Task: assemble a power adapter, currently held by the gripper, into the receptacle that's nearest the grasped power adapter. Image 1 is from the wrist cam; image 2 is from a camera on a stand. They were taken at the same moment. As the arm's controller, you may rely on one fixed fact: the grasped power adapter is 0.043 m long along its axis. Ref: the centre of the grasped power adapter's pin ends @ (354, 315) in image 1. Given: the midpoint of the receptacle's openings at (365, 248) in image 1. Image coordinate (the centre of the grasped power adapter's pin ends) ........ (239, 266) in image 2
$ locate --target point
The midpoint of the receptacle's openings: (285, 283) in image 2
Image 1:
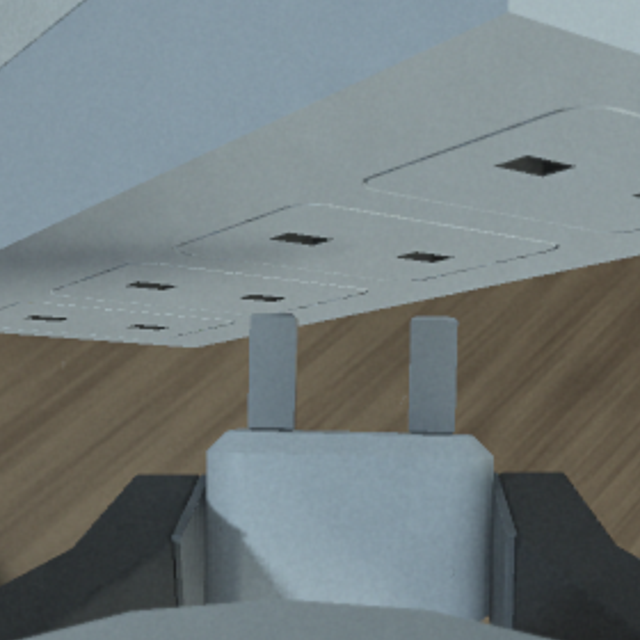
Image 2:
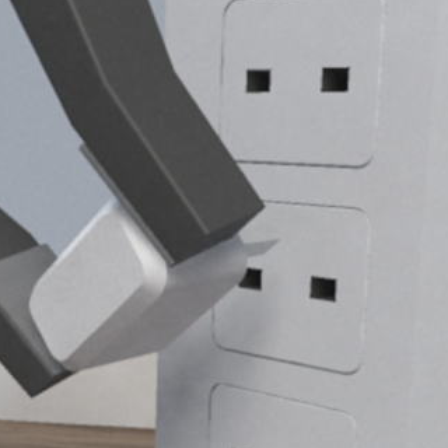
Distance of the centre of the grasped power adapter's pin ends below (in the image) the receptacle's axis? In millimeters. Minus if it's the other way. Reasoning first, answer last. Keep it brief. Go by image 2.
Tip at (239, 266), receptacle at (285, 283)
Gap along the axis ≈ 10.5 mm
Pushed straight in, it lands at (270, 265)
Its miss has a component of 19.2 px up in the image
Scale that way ≈ 4.34 px/mm
Offset = 19.2 / 4.34 = 4.4 mm
Final answer: -4.4
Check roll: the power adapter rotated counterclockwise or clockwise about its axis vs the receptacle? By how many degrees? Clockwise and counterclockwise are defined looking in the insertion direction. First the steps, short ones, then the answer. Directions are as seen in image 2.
Across its tip, its midline runs from (235, 258) to (243, 273)
Matched to the receptacle, that would run from (239, 257) to (239, 274)
So it's rolled about 38° counterclockwise
Final answer: counterclockwise, 38°
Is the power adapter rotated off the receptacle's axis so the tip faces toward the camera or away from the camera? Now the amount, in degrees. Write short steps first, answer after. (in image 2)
If it were straight, the power adapter would be seen about 43° from end-on
It's seen about 43° from end-on
Its rear end leans 43 - 43 = 0°
Final answer: 0°
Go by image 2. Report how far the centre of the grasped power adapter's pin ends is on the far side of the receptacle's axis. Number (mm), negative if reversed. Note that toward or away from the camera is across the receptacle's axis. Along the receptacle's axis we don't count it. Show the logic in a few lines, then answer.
Image 2: tip at (239, 266), receptacle at (285, 283)
Image 1: tip at (354, 315), receptacle at (365, 248)
Let g be the gap along the axis, d the offset away from image 2's camera, and s the offset downward in image 2
s ≈ -4.4 mm
In image 2 it looks 10.0 mm out along the axis: 0.65 g + 0.76 d + 0.01 s = 10.0
In image 1 it looks 9.1 mm out along the axis: 0.98 g - 0.1 d + 0.18 s = 9.1
Solving: g = 10.5 mm, d = 4.2 mm
Final answer: 4.2
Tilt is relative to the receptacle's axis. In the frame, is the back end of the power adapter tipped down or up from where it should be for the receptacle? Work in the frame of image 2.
down
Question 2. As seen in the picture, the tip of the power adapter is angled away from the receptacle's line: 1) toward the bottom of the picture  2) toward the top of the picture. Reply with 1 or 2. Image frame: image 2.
2
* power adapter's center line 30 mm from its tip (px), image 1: (349, 532)
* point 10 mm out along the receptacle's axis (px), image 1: (365, 318)
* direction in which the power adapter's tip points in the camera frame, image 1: [0.02, -1.00, -0.06]
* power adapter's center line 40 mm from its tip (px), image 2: (95, 288)
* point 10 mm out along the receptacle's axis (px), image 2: (256, 285)
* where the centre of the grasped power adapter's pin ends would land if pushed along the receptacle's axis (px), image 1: (353, 239)
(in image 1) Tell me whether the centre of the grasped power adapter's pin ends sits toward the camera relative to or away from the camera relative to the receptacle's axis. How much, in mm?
toward, 5.9 mm
